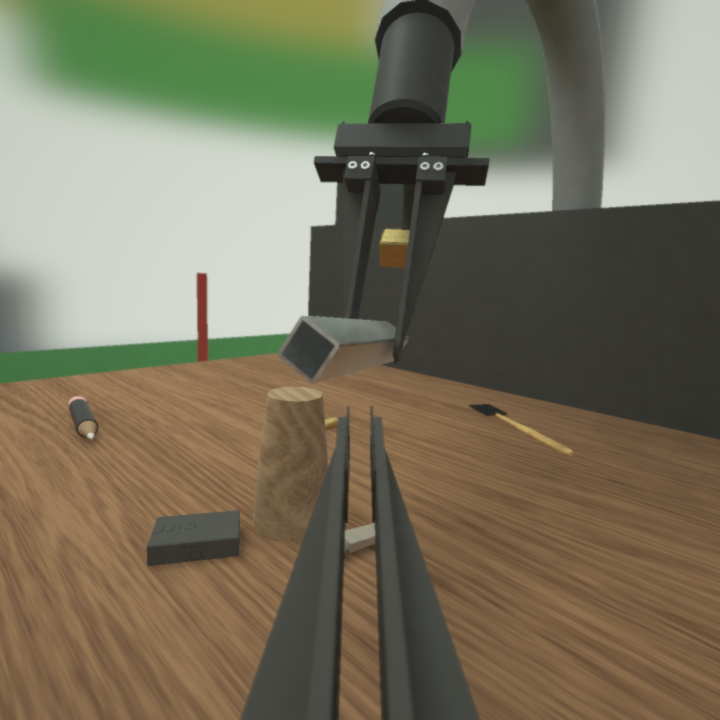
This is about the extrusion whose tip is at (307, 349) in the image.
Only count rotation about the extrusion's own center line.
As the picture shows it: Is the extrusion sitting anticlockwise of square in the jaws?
no
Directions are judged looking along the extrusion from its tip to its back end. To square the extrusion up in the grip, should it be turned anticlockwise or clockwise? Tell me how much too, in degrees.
anticlockwise, 31°
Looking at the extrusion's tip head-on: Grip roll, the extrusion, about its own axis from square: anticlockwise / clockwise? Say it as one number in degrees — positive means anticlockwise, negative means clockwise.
-31
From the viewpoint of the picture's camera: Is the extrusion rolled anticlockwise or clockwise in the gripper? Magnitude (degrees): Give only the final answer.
clockwise, 31°
